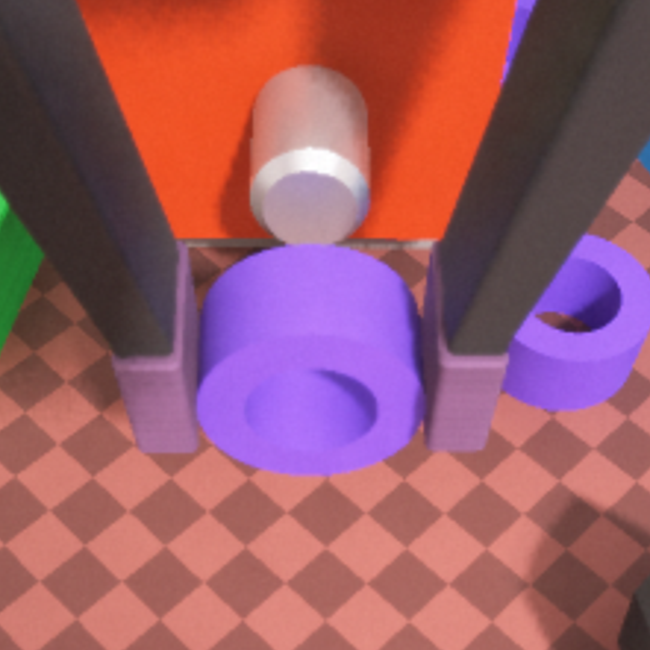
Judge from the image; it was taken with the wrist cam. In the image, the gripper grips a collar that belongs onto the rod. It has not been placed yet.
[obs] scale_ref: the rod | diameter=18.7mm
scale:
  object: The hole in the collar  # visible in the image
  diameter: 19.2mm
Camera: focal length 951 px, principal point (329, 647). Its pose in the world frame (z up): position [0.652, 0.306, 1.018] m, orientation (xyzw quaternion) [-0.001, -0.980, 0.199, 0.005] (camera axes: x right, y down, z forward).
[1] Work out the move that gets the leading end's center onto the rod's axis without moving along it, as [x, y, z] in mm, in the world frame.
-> [0.1, 0.0, 2.1]
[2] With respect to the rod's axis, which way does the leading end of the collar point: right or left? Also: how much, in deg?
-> left, 1°
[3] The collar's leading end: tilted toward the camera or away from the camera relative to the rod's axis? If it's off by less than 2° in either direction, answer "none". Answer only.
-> none
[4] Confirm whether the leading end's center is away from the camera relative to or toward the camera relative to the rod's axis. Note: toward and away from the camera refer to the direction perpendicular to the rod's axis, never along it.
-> away
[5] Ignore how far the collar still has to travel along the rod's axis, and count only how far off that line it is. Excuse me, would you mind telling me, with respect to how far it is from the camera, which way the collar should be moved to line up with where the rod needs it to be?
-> Nearer the camera
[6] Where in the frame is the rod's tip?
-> (309, 210)
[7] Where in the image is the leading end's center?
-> (310, 327)
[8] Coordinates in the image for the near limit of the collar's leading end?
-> (310, 242)
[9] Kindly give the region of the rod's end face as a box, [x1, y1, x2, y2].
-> [262, 171, 356, 247]
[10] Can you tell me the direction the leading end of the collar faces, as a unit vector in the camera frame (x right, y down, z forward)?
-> [-0.02, -0.92, 0.38]
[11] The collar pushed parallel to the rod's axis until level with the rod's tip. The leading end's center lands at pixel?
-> (310, 221)
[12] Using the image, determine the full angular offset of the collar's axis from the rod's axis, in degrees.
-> 1°
